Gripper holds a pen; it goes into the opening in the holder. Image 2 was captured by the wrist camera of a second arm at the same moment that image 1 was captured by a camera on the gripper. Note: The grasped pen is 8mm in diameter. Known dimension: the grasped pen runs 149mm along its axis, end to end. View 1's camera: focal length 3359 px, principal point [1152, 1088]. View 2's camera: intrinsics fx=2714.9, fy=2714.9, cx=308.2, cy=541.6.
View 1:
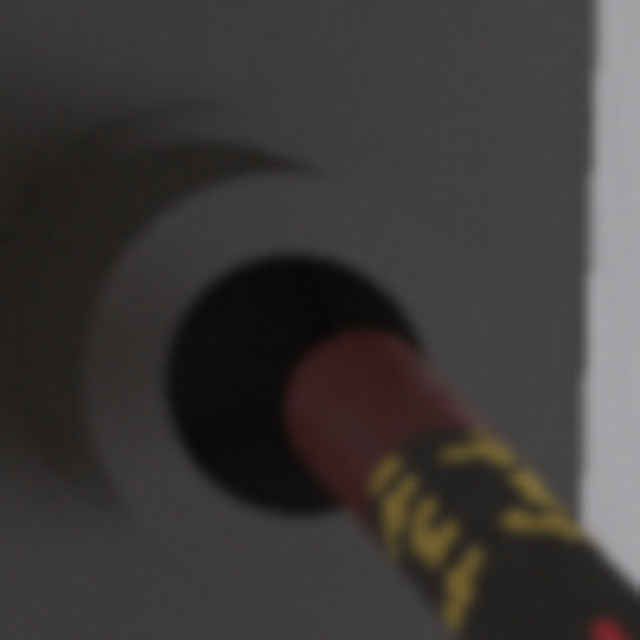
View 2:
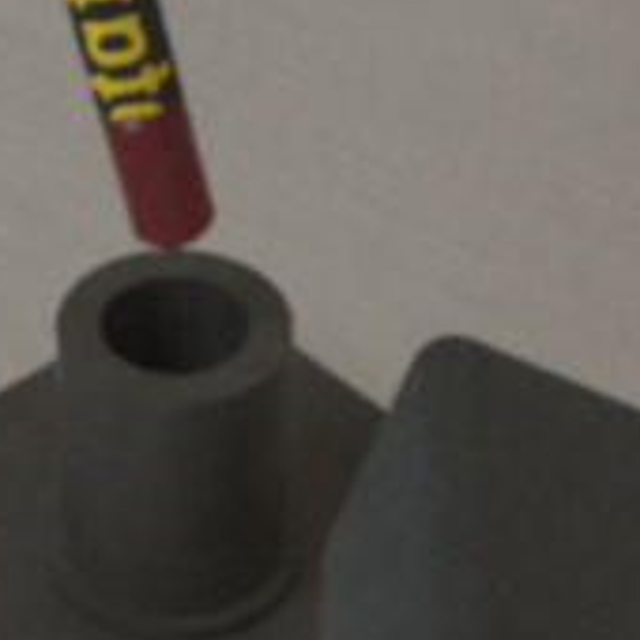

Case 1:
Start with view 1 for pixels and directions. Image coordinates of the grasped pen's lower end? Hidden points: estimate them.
[355, 399]
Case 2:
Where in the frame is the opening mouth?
[298, 386]
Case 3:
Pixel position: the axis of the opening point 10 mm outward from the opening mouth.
[332, 410]
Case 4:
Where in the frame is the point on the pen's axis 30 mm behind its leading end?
[554, 622]
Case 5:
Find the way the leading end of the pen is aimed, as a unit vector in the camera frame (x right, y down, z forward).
[-0.48, -0.49, 0.73]
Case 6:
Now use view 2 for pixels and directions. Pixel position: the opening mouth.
[175, 324]
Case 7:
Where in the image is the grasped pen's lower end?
[176, 229]
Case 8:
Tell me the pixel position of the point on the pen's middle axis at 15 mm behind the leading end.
[138, 94]
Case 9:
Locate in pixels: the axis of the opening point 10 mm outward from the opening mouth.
[175, 243]
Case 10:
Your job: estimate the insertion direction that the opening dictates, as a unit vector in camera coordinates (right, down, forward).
[-0.04, 0.71, 0.71]
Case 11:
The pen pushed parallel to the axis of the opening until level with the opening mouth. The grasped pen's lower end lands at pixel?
[176, 332]
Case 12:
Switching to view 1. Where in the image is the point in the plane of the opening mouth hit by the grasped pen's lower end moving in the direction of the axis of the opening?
[311, 371]
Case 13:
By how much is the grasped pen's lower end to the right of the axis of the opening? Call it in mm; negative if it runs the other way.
0.8
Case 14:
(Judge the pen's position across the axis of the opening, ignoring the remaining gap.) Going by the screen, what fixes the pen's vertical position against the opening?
Bring it lower
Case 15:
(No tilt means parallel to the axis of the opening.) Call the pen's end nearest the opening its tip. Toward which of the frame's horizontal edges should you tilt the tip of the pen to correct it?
Toward the bottom edge
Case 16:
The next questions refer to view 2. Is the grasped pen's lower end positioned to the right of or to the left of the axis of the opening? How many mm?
right, 0.1 mm
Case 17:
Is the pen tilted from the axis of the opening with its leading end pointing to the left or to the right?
right
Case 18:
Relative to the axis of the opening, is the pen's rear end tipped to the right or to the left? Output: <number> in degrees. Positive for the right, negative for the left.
-13.3
